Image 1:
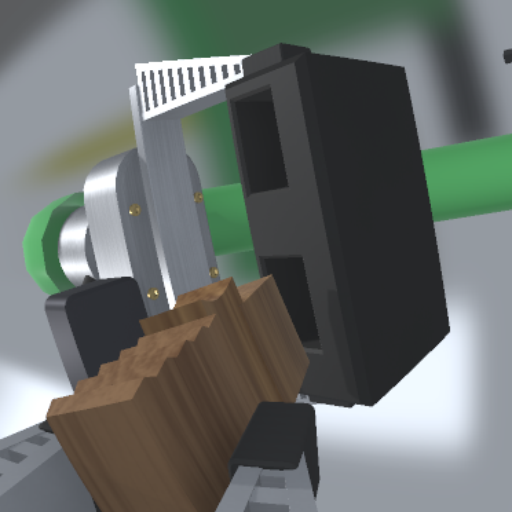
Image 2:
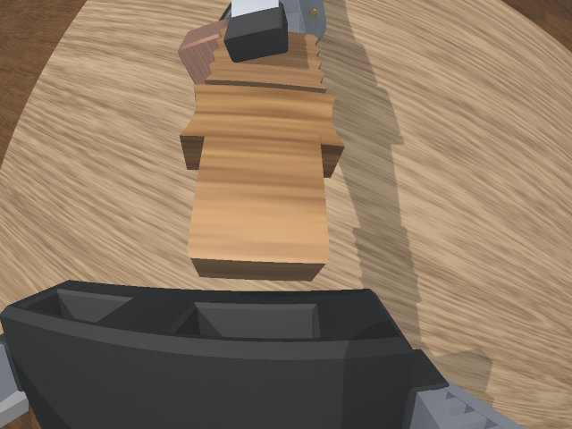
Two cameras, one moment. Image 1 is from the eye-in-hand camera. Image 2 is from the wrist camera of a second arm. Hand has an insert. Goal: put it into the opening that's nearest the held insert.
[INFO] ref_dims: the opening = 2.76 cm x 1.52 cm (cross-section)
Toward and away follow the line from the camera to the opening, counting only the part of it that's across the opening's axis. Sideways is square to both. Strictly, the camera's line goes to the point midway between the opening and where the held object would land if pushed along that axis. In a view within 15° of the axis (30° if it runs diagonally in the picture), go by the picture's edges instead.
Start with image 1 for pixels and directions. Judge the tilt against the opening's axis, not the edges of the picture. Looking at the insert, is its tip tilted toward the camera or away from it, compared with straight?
away
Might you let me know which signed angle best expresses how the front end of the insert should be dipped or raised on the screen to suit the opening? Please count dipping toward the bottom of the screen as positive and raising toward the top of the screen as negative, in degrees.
+10.2°
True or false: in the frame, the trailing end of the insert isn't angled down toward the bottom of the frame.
False
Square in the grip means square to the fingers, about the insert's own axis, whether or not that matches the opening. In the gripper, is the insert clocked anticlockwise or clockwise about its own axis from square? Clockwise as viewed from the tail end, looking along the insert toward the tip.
anticlockwise
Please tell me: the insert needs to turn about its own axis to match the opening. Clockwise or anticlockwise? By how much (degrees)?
clockwise, 11.2°
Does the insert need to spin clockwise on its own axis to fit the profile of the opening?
yes
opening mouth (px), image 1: x=290, y=304
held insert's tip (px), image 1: x=268, y=325
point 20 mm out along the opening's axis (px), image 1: x=239, y=329
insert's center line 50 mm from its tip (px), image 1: x=207, y=413
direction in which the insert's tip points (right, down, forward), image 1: [0.07, -0.03, 1.00]
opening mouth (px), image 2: x=247, y=318
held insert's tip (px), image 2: x=257, y=271
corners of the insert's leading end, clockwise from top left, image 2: x=190, y=257, x=326, y=263, x=311, y=281, x=199, y=277
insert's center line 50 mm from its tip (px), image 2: x=264, y=98
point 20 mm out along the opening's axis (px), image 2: x=241, y=223
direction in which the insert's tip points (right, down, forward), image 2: [0.01, 0.89, -0.45]
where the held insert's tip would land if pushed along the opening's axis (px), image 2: x=259, y=318
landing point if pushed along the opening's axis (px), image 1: x=292, y=313
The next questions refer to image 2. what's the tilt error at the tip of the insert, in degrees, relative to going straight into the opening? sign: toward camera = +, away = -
+31.4°
